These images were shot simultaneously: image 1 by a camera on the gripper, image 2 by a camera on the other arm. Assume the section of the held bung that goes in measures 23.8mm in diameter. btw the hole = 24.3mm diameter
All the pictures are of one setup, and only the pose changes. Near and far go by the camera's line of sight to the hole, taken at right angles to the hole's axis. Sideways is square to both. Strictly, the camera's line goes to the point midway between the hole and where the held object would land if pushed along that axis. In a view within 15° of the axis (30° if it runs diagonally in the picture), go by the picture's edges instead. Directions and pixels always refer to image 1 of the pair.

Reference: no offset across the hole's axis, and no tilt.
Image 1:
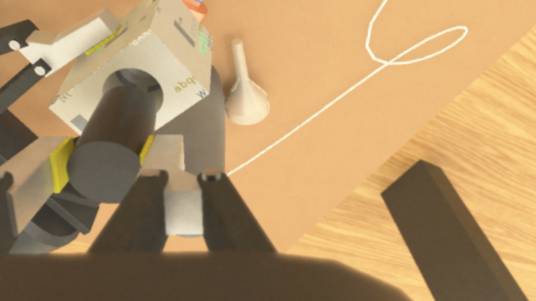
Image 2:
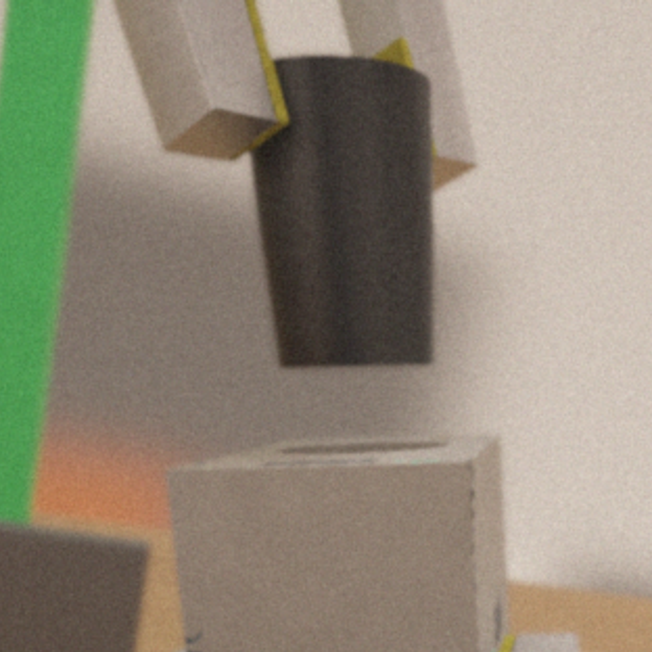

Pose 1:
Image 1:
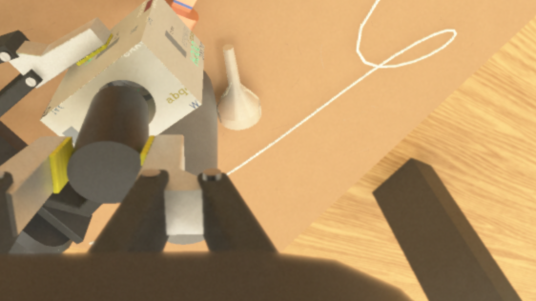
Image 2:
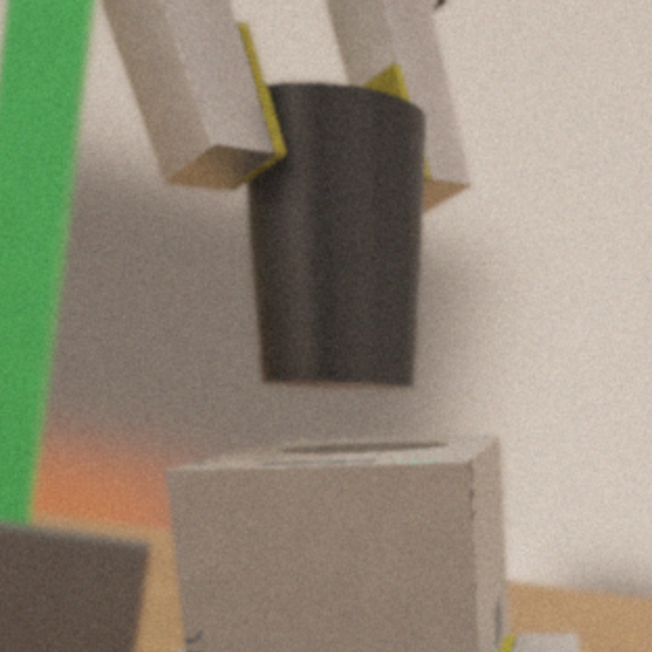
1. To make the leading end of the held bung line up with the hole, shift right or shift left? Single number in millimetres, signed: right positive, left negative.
2
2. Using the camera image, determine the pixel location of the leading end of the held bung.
[119, 110]
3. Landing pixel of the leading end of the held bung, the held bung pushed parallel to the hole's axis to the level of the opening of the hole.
[123, 98]

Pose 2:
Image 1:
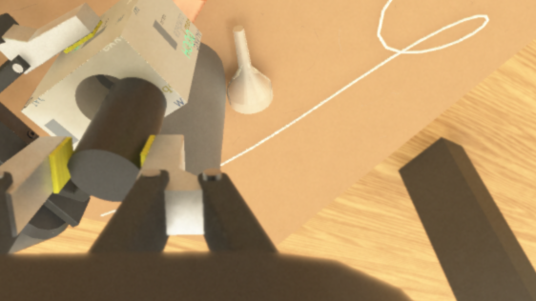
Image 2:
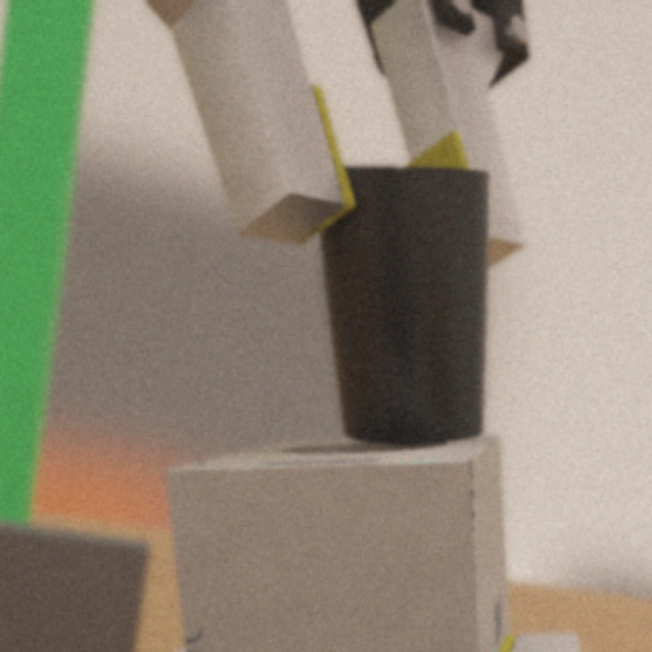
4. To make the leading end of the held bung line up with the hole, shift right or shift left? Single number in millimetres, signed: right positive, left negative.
-10
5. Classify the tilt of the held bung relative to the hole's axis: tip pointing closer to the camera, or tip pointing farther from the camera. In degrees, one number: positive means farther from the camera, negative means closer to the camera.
-7
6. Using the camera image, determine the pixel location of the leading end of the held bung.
[138, 100]
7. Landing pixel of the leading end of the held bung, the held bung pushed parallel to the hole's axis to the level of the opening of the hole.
[139, 97]

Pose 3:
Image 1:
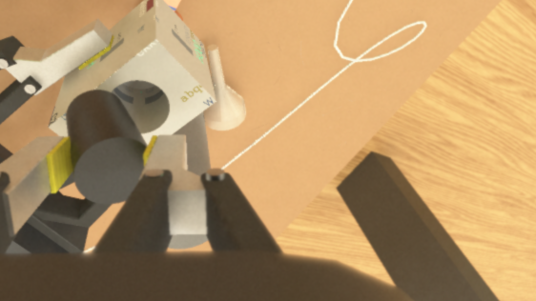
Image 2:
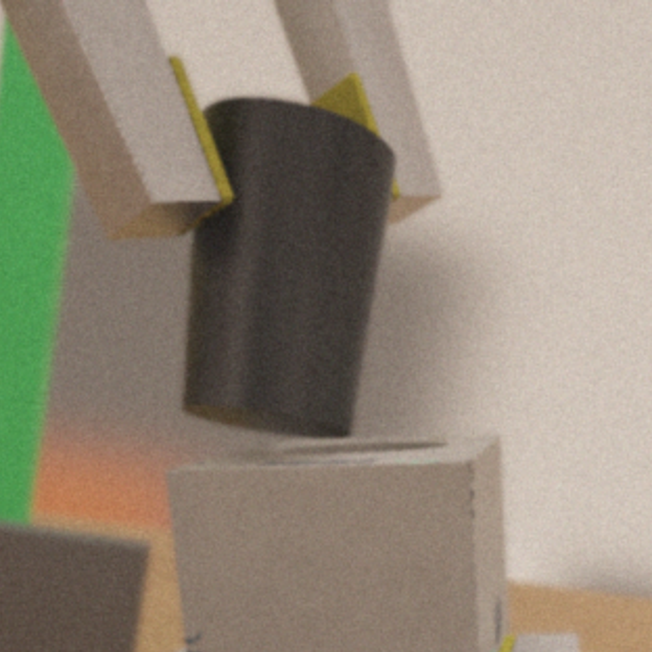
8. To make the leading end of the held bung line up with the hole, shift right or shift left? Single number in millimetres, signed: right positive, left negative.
15
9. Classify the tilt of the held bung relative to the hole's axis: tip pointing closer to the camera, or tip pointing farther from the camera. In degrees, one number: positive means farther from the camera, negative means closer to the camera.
5
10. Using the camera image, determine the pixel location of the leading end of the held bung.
[96, 115]
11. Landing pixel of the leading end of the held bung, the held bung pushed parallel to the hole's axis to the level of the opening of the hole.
[97, 109]

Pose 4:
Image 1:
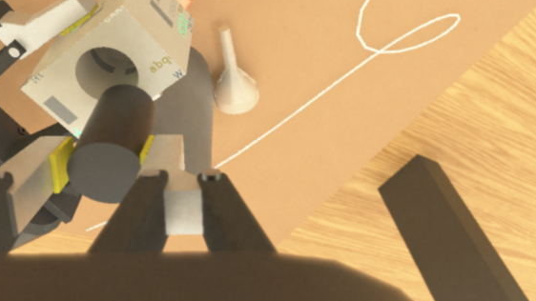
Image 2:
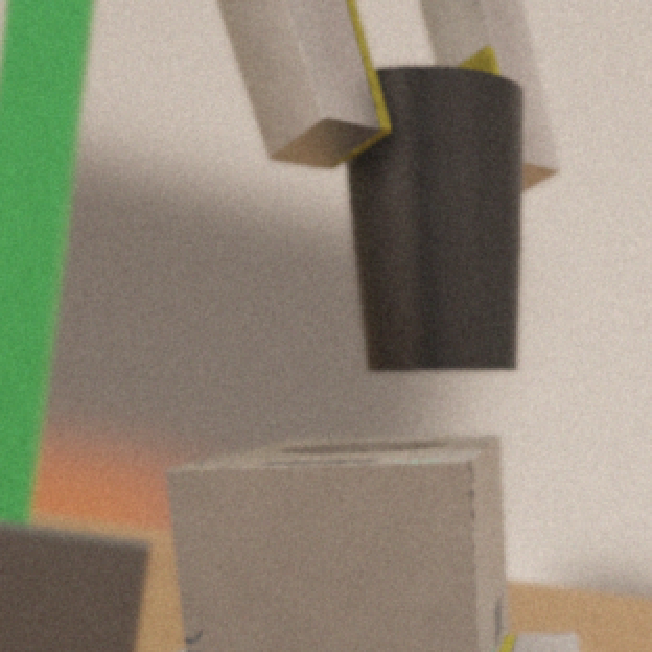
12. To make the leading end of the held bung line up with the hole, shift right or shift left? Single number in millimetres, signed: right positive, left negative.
-11
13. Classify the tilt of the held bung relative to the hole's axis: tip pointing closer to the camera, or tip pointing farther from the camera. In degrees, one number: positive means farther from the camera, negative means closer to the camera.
-1
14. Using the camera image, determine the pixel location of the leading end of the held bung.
[127, 108]
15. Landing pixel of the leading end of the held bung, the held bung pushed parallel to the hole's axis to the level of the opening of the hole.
[131, 94]

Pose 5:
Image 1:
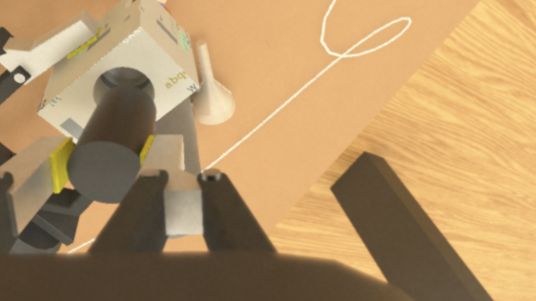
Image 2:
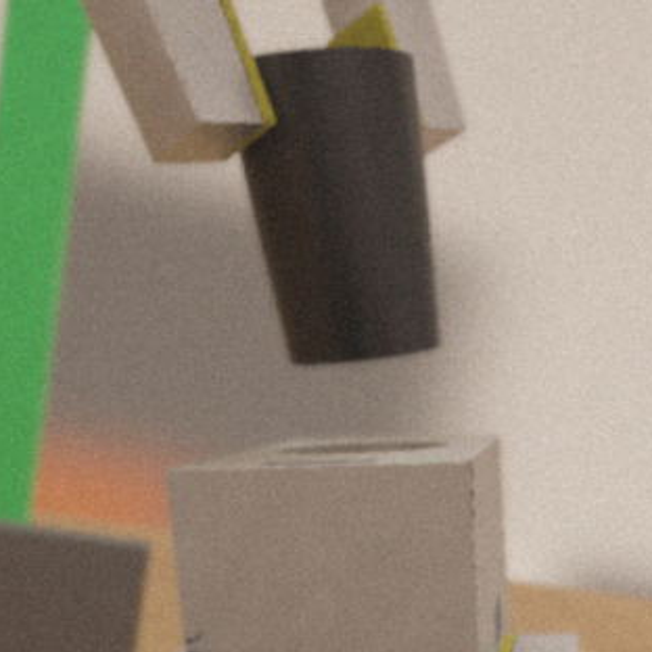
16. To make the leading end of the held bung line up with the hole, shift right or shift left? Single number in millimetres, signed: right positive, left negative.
-2
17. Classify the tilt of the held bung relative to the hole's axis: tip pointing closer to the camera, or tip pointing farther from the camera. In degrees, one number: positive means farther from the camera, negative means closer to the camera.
-2
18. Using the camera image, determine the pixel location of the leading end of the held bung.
[128, 110]
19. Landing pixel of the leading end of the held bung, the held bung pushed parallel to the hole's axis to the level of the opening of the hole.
[129, 93]
